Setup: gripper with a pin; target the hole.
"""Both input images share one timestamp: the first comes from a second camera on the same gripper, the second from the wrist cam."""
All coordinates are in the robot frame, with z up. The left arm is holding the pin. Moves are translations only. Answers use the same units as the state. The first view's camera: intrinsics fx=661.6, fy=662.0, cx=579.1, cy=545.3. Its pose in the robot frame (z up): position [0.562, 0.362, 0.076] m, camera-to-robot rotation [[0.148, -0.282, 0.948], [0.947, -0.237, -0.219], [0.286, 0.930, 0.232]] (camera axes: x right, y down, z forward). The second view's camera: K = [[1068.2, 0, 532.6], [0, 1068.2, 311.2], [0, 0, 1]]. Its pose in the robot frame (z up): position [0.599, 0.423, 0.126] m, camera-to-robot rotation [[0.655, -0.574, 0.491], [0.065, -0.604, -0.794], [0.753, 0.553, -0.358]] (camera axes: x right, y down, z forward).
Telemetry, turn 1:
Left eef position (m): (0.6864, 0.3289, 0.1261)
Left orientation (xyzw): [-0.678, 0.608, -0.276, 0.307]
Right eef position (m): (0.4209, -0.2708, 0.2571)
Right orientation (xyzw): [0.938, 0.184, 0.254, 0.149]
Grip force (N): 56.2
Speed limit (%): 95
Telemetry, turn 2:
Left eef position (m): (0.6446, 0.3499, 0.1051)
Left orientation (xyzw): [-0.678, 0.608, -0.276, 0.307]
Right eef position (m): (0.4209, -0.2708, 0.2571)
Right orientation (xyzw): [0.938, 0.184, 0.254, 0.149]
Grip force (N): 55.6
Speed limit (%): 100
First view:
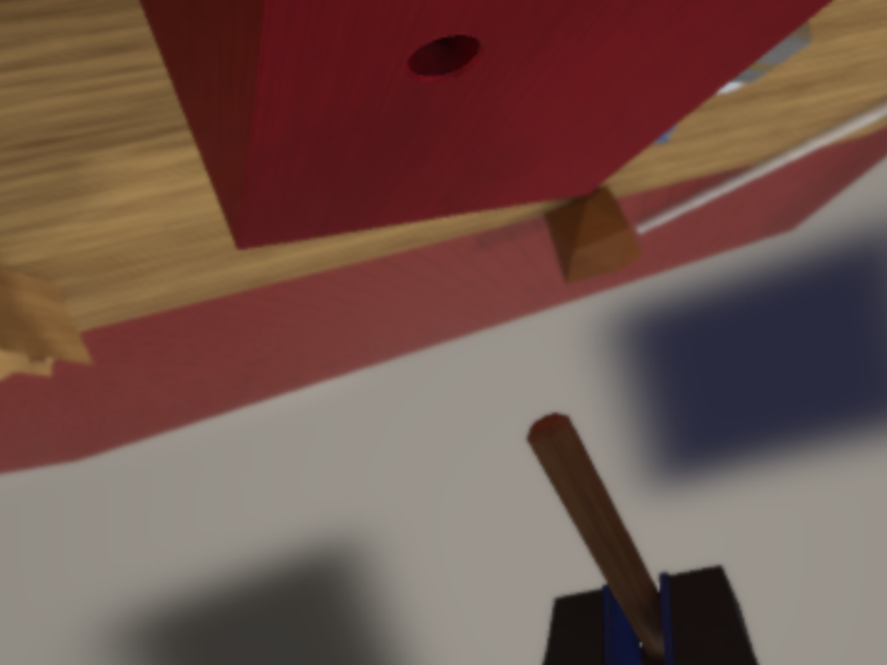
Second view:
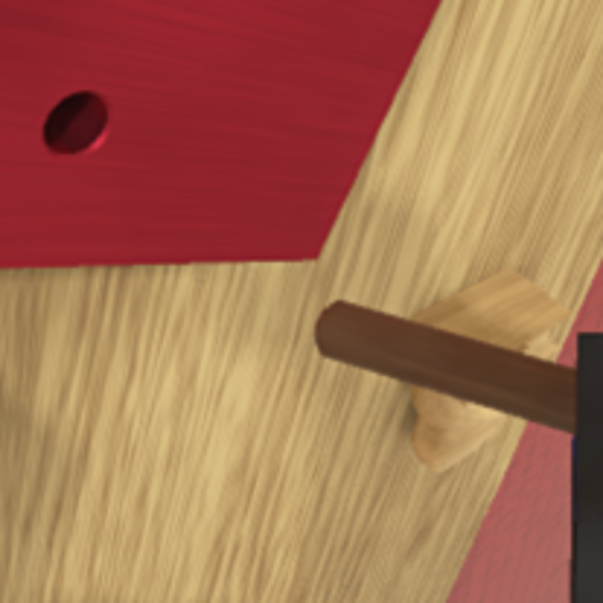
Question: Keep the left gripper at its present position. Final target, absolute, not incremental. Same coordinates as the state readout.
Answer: (0.6446, 0.3499, 0.1051)
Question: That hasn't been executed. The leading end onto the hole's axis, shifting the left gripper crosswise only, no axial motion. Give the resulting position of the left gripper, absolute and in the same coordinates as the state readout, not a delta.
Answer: (0.6440, 0.3511, 0.1051)
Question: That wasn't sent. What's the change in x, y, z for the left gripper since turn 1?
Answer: (-0.0418, 0.0210, -0.0210)
